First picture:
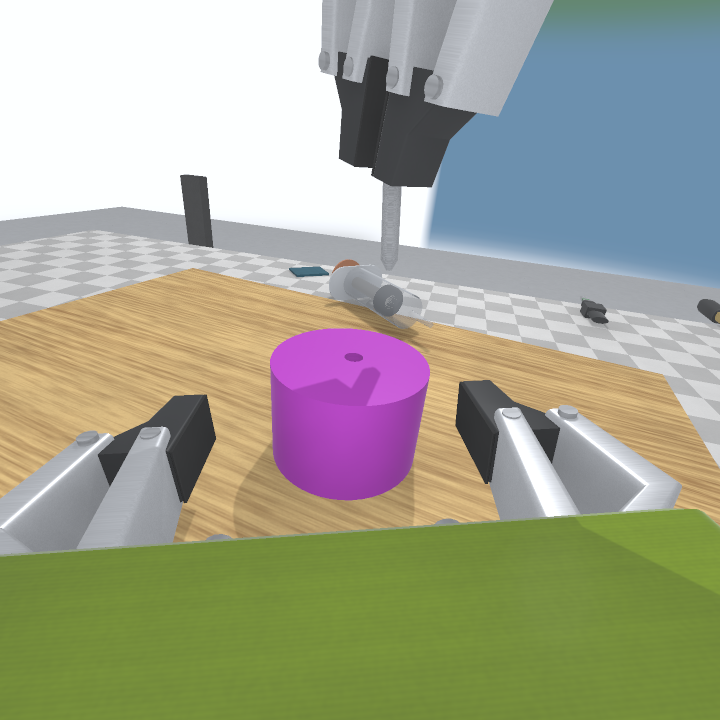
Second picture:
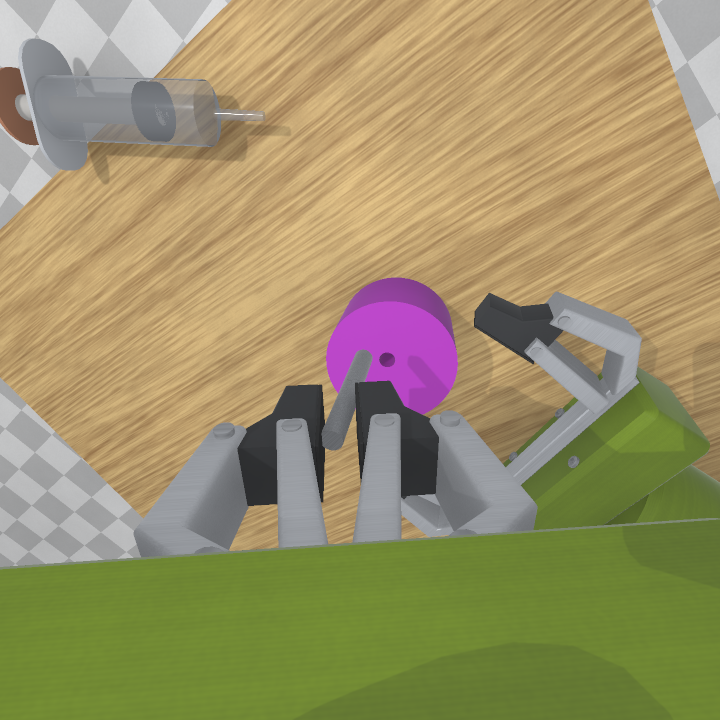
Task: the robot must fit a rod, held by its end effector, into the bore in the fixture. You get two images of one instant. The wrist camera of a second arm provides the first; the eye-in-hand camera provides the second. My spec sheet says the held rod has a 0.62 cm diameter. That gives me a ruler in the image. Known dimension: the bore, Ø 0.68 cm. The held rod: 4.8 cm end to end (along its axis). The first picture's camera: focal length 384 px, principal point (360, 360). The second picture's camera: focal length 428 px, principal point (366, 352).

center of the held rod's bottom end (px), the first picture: (388, 269)
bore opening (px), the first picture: (353, 357)
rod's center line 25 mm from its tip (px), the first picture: (391, 193)
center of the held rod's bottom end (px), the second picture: (365, 352)
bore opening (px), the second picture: (387, 359)
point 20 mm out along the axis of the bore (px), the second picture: (383, 381)
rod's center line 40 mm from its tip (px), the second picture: (339, 420)
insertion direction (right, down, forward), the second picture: [0.12, -0.40, 0.91]
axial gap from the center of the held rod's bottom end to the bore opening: 29.0 mm
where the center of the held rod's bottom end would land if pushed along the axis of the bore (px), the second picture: (374, 324)
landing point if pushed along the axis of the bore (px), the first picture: (380, 343)

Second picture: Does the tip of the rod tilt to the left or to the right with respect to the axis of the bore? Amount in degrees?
right, 2 degrees

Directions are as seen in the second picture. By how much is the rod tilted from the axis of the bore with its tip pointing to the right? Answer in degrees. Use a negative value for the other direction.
2

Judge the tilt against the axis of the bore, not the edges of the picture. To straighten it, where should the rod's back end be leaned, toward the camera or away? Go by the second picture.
It should be leaned toward the camera.

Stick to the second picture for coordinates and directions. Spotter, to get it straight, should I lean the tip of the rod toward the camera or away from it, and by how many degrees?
Away from the camera, 4°

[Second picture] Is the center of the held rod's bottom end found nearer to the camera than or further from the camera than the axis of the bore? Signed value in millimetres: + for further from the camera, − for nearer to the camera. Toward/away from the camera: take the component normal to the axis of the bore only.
-14.5

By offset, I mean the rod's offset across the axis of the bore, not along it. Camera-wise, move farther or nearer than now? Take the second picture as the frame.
Farther

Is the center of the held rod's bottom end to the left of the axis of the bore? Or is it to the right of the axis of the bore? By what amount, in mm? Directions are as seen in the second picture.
left, 8.7 mm

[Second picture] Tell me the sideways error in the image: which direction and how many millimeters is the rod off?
Left, 8.7 mm
